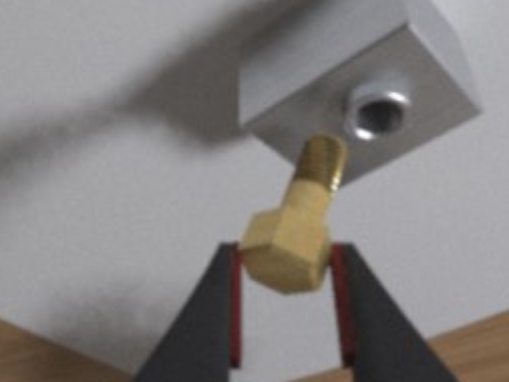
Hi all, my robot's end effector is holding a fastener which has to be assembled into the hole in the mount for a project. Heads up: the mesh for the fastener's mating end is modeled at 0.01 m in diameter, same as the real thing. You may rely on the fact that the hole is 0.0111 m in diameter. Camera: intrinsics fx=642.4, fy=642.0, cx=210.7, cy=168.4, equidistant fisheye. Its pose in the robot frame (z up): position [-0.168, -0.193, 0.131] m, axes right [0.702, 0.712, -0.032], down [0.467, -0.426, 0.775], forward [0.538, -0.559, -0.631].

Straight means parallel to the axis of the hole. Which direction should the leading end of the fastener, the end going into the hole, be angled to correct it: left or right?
left
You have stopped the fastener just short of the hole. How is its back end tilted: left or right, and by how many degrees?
Left, 20.0°
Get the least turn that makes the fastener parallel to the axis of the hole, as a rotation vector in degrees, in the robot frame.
[-15, 14, 0]
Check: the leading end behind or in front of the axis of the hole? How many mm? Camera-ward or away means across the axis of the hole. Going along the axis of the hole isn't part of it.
behind, 2 mm
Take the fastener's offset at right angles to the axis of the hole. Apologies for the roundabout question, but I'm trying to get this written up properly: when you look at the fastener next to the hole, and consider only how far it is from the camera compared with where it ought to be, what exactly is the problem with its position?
It's too far from the camera
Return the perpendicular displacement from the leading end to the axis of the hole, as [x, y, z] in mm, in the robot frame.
[4.0, 11.8, 0.0]
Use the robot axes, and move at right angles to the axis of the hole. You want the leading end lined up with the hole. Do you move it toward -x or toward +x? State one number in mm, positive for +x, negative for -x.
4
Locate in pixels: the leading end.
x=327, y=148
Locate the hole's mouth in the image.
x=378, y=119
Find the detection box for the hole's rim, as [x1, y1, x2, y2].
[353, 101, 402, 136]
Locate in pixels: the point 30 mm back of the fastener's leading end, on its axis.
x=284, y=257
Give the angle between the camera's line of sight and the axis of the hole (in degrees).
47.5°
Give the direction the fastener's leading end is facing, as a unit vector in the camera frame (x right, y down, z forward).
[0.38, -0.73, 0.57]
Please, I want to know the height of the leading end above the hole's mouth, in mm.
4 mm
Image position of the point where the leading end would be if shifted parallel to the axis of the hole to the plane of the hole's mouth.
x=325, y=134
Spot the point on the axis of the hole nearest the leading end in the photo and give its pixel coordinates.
x=381, y=133
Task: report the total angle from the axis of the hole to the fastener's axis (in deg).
20.6°
